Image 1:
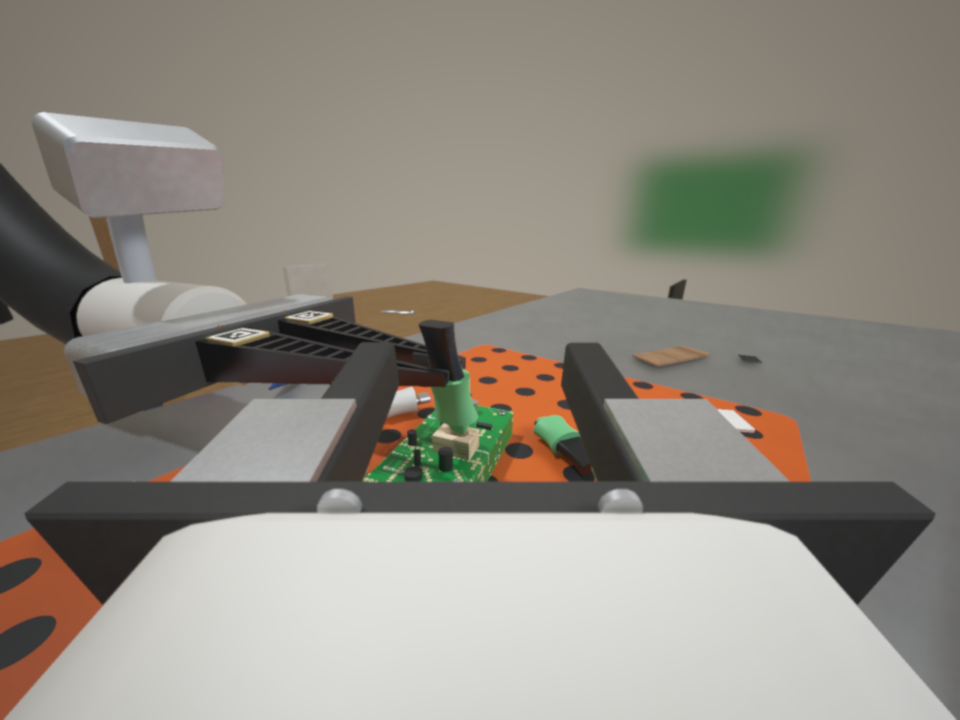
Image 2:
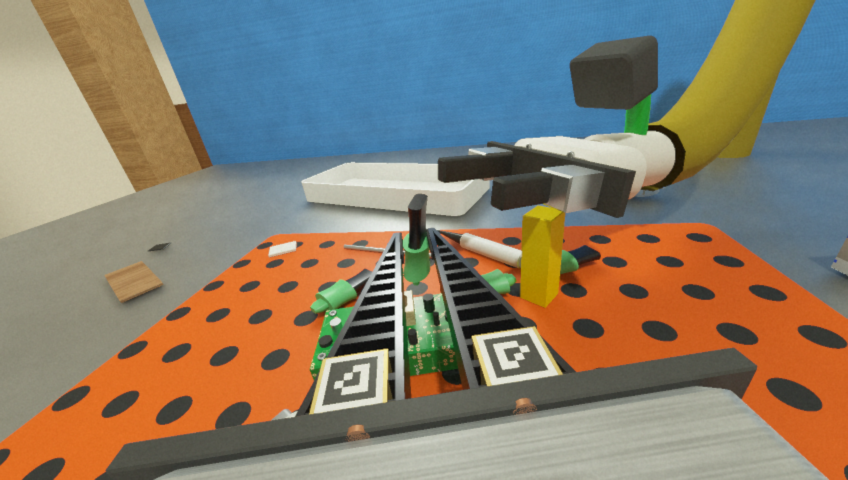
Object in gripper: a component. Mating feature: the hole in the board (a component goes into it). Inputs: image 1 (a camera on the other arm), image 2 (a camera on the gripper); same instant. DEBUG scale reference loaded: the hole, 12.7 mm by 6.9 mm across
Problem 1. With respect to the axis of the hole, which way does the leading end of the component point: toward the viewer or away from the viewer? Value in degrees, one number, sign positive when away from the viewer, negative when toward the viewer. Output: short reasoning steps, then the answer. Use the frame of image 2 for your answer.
Leading end at [416, 281]
50 mm back along its center line: [418, 201]
If it were straight, that would be at [404, 196]
The difference has a component of 5.1 px toward the viewer
At about 0.7 px/mm, that's 5.1 / 0.7 = 7.3 mm
Its back end leans asin(7.3 / 50) = 8° that way, so its leading end points away from the viewer
Answer: 8
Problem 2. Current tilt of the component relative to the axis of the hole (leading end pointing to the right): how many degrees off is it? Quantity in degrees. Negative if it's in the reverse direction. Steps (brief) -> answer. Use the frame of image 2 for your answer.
Leading end at [416, 281]
50 mm back along its center line: [418, 201]
If it were straight, that would be at [404, 196]
The difference has a component of 12.3 px to the right
At about 2.08 px/mm, that's 12.3 / 2.08 = 5.9 mm
Its back end leans asin(5.9 / 50) = 7° that way, so its leading end points to the left
Answer: -7
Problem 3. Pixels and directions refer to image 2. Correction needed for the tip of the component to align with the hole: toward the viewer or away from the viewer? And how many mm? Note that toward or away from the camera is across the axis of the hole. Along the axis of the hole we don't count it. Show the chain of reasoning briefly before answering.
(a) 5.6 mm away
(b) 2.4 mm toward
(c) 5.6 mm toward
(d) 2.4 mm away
Image 2: leading end at [416, 281], hole at [401, 301]
Image 1: leading end at [459, 431], hole at [456, 431]
Let g be the gap along the axis, d the offset away from image 2's camera, and s the offset to the right in image 2
s ≈ 10.4 mm
In image 2 it looks 9.3 mm out along the axis: 0.8 g + 0.6 d - 0.02 s = 9.3
In image 1 it looks 1.4 mm across the axis (right is positive): 0.93 d - 0.37 s = 1.4
Solving: g = 7.7 mm, d = 5.6 mm
Answer: c
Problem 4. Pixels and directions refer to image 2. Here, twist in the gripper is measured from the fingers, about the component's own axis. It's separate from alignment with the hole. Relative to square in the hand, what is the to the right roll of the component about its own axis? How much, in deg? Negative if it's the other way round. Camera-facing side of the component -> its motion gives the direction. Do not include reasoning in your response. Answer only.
-20
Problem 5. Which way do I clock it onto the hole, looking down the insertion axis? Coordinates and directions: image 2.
Counterclockwise
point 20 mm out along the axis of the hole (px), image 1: [455, 394]
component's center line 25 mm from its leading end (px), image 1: [448, 381]
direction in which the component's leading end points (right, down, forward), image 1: [0.16, 0.90, 0.41]
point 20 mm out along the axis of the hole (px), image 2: [395, 271]
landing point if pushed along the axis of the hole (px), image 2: [418, 292]
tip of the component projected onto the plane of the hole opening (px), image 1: [459, 445]
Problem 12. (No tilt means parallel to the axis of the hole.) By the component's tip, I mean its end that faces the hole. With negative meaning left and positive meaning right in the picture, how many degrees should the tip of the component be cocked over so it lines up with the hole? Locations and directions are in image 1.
-10°
